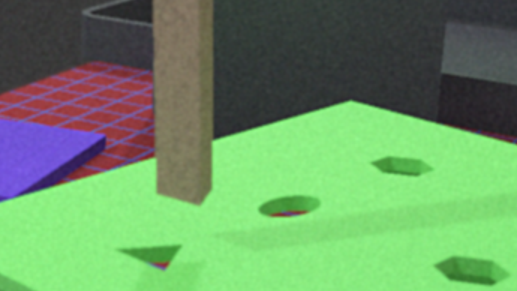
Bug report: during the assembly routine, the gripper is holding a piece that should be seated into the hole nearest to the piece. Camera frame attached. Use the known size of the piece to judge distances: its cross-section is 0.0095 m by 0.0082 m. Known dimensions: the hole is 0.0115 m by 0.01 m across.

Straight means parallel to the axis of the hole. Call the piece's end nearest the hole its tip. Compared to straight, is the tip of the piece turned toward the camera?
Yes
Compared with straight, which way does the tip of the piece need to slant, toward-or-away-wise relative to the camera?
Away from the camera
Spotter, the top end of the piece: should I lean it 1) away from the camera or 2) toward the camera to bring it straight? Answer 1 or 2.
2
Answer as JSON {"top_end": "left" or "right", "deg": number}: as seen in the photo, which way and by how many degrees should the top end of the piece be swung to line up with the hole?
{"top_end": "right", "deg": 2}
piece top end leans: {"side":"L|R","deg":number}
{"side":"L","deg":2}
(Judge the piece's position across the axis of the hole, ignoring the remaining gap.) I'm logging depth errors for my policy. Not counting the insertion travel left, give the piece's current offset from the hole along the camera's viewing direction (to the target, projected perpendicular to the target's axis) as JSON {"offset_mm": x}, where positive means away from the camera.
{"offset_mm": 4.4}
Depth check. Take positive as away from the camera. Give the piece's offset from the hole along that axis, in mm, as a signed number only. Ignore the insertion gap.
+4.4
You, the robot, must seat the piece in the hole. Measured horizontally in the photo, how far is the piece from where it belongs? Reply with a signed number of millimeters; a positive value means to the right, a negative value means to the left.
+5.3 mm
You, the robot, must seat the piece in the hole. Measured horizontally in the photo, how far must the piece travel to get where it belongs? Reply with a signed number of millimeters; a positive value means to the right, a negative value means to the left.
-5.3 mm
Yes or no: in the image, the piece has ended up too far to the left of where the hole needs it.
No
